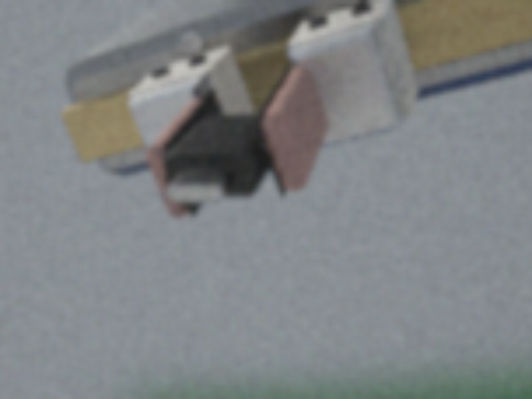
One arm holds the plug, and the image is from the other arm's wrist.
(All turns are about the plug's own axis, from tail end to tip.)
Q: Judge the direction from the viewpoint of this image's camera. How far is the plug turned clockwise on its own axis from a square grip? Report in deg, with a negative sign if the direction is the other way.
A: 14

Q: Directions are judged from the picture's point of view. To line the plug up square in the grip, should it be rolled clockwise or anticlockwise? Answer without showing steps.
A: Anticlockwise
